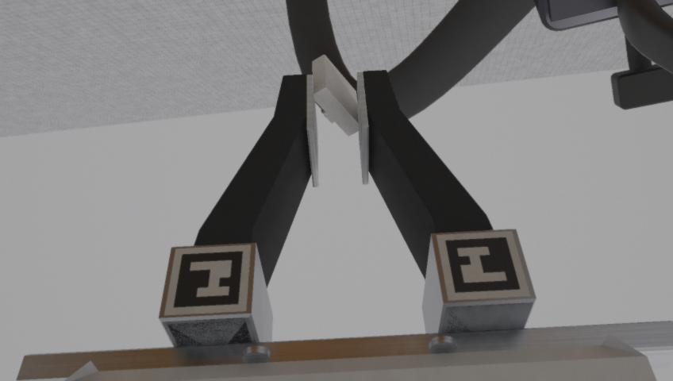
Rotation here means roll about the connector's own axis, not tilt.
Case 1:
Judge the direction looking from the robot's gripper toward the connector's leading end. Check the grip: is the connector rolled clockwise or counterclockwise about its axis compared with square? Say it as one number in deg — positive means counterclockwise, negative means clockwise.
32

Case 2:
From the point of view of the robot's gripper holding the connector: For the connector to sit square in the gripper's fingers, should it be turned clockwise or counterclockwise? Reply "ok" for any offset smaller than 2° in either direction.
Clockwise
